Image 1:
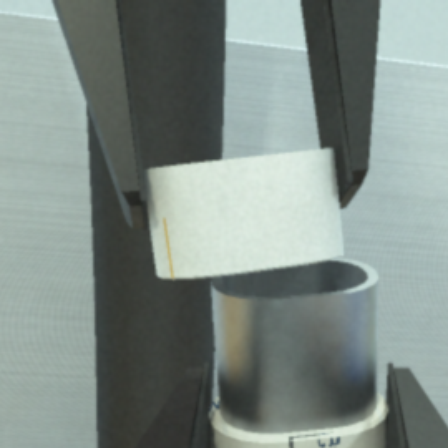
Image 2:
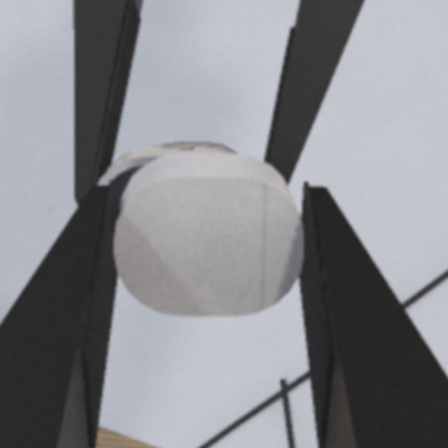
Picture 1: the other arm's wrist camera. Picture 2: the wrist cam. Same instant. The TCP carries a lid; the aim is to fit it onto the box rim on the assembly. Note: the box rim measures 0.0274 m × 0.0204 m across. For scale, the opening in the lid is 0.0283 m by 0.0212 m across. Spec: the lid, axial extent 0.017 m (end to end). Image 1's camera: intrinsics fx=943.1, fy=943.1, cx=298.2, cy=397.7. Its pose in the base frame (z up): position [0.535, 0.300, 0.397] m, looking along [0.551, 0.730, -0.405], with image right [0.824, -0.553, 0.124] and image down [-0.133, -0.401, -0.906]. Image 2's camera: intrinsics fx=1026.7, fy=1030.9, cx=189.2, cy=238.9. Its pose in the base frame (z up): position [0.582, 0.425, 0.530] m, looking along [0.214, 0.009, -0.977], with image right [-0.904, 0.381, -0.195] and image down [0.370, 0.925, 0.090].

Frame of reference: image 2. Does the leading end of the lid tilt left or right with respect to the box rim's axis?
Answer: Left

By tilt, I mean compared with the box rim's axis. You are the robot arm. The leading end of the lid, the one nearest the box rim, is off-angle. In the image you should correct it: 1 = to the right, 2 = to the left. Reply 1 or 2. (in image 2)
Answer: 1

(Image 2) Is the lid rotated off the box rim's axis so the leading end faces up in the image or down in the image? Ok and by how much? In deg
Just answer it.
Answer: Up, 12°
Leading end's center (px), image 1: (250,264)
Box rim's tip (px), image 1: (294,277)
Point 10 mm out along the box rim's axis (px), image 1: (292,217)
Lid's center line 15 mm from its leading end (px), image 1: (239,170)
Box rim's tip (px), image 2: (167,216)
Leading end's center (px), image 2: (207,218)
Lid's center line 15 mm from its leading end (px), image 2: (208,244)
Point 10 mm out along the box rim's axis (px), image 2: (163,220)
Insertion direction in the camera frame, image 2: [0.05, -0.10, 0.99]
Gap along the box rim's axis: 2.7 mm
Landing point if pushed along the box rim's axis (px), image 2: (207,217)
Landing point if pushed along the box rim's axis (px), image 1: (251,280)

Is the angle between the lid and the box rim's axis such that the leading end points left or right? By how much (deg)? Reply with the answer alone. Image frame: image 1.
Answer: Right, 5°

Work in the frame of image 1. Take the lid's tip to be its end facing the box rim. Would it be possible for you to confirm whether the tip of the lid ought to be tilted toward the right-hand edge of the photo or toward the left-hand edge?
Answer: It ought to be tilted toward the left-hand edge.
